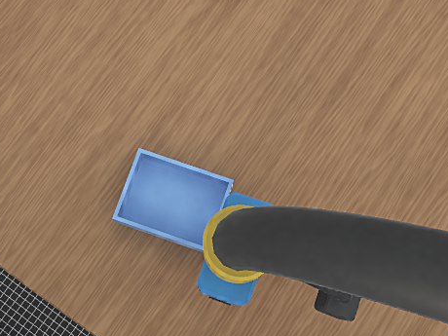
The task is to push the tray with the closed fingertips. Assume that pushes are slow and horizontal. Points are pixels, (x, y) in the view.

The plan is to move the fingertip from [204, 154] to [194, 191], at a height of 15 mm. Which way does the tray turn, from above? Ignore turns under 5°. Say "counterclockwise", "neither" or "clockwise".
clockwise
